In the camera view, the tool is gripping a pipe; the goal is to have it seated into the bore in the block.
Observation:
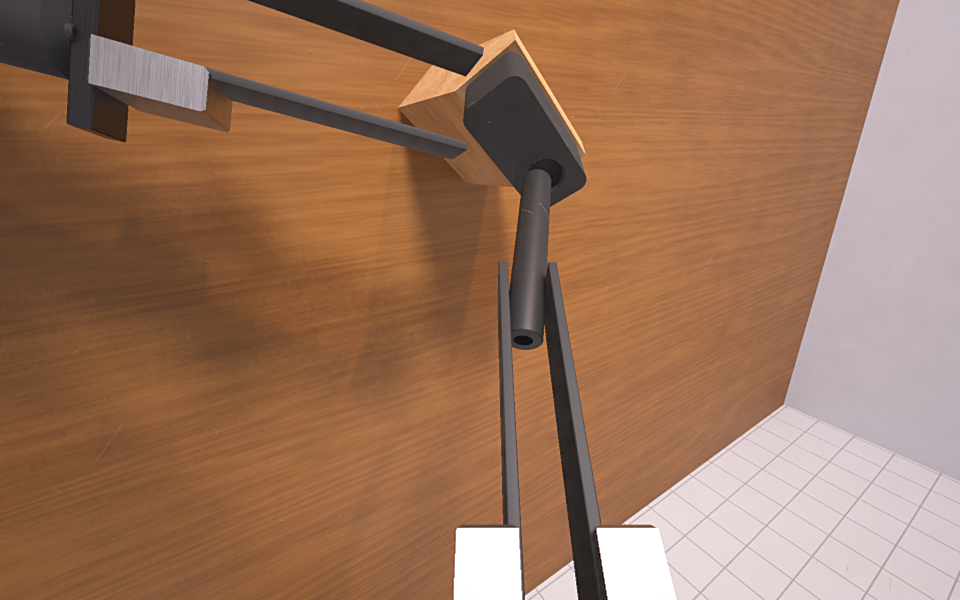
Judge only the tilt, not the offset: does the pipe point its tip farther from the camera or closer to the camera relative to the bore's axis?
Closer

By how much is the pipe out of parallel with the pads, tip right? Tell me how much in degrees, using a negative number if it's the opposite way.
7

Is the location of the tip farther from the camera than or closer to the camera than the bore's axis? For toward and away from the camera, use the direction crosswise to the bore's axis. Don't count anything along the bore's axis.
Closer

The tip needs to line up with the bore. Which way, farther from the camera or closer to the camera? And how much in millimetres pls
3.7 mm farther

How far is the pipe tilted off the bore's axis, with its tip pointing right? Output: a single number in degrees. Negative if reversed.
8

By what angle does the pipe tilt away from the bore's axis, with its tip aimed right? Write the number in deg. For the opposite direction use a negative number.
8

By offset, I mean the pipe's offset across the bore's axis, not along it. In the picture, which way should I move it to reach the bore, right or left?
right

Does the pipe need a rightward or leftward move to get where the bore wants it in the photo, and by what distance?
Rightward, 4.5 mm
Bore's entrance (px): (545, 176)
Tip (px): (536, 181)
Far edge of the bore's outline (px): (547, 190)
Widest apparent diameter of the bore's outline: 36 px
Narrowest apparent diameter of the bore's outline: 30 px
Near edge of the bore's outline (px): (542, 160)
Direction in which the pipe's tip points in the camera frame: [0.13, -0.80, 0.59]
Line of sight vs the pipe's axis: 36°

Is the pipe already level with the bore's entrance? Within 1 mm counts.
No
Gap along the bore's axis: 9.0 mm
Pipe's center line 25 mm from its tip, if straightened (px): (541, 213)
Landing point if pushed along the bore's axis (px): (535, 171)
